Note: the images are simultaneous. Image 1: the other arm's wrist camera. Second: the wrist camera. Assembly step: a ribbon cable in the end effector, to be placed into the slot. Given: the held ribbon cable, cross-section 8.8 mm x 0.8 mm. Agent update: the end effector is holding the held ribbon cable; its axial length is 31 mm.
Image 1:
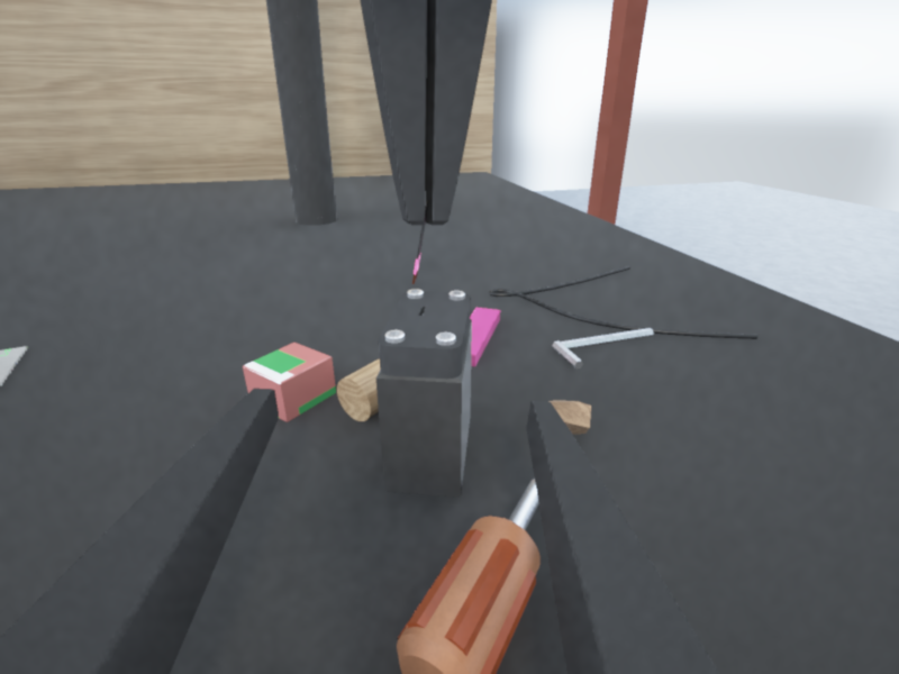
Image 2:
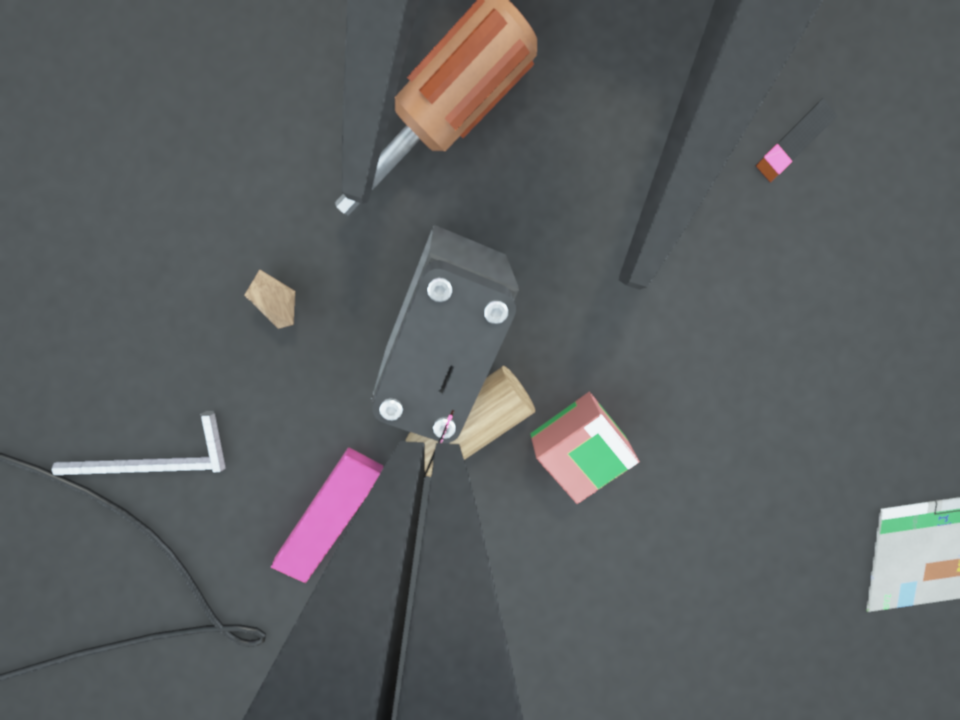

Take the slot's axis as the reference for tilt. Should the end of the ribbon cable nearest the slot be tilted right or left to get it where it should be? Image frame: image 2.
left

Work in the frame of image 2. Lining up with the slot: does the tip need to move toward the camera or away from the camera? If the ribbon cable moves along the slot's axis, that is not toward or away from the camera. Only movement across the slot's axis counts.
Toward

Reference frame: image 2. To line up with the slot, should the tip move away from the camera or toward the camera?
Toward

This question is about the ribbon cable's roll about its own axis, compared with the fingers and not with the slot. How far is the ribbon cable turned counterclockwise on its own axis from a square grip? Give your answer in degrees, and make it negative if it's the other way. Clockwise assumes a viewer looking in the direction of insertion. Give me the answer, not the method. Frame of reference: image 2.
-18

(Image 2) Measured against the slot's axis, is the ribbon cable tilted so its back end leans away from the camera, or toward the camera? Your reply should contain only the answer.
Toward

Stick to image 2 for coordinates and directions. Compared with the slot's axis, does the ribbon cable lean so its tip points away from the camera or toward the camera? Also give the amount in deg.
3 degrees away
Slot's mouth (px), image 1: (422, 310)
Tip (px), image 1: (414, 280)
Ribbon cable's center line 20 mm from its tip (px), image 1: (422, 230)
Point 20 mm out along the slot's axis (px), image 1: (420, 259)
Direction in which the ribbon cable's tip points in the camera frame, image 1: [-0.18, 0.88, 0.44]
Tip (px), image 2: (448, 423)
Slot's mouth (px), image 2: (446, 379)
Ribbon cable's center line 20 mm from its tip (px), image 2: (434, 453)
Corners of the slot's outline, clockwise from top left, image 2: (450, 365), (454, 367), (442, 393), (438, 392)
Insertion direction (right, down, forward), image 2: [-0.05, -0.38, 0.92]
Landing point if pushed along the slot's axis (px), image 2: (448, 409)
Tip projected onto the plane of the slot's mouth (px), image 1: (415, 301)

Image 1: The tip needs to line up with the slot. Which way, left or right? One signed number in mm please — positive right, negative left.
2.5

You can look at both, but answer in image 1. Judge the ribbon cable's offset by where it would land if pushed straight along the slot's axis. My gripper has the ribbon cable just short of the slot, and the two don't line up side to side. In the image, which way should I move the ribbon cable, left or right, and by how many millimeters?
Right, 2.5 mm
